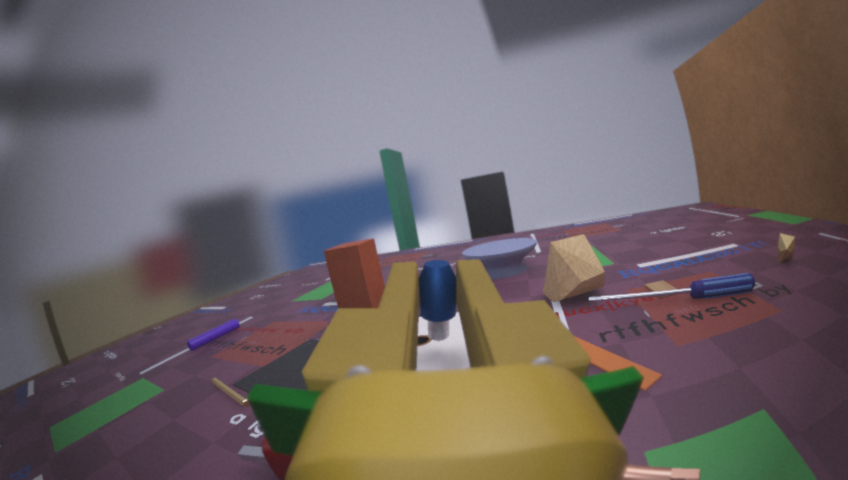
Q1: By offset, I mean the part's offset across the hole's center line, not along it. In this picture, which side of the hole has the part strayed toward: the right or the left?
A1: It has strayed toward the right.
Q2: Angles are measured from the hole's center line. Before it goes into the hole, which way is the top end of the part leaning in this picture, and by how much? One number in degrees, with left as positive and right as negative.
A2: -8.3°
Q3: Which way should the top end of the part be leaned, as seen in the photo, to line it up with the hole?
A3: Left
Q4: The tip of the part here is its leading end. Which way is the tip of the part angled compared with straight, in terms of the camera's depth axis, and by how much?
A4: Away from the camera, 7.7°
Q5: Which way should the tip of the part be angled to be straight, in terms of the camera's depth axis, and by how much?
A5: Toward the camera, 7.7°
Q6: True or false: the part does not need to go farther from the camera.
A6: False
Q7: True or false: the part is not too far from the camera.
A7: True
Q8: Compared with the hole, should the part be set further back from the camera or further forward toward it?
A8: Further back
